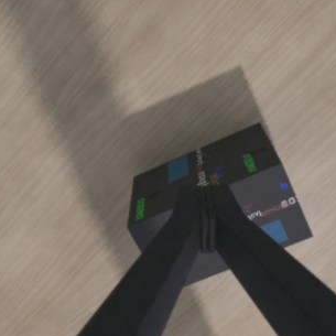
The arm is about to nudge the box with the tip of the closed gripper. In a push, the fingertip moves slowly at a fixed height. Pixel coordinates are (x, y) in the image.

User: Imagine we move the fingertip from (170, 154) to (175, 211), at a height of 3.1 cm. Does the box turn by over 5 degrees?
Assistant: Yes
